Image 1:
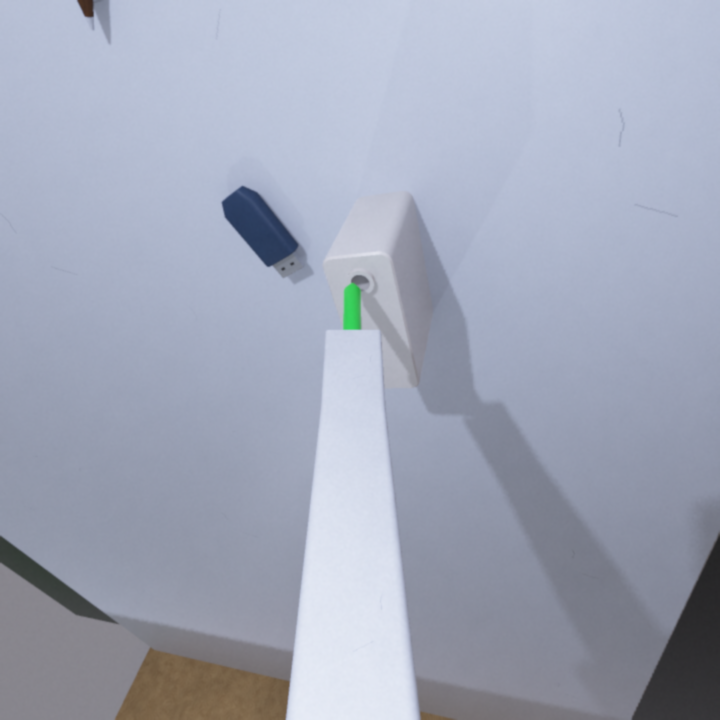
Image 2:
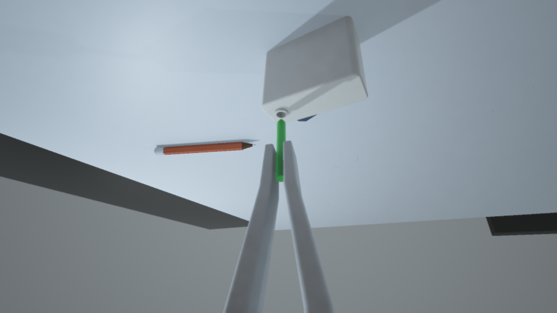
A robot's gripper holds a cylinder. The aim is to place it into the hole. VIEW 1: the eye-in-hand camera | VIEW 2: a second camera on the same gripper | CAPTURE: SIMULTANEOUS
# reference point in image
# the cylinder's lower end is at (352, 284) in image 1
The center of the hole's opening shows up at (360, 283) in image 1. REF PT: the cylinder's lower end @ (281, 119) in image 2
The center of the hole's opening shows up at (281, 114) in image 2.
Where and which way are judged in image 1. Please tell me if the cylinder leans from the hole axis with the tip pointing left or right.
left

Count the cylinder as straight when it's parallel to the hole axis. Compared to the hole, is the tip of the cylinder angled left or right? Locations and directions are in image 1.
Left.

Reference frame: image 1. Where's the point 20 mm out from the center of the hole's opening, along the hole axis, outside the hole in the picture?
(346, 316)

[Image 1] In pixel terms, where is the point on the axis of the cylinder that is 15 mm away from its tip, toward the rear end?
(352, 313)

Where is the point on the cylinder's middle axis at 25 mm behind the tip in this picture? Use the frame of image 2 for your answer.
(281, 145)

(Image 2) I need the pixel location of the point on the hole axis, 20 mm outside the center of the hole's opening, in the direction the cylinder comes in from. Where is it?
(280, 139)

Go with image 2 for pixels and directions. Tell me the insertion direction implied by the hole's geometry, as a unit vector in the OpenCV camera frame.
[0.03, -0.89, 0.45]

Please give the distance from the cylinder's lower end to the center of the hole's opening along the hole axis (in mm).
2.5

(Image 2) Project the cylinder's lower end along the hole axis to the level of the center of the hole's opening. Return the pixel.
(281, 116)

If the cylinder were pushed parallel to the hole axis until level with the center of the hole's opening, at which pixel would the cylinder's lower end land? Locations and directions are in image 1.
(353, 280)
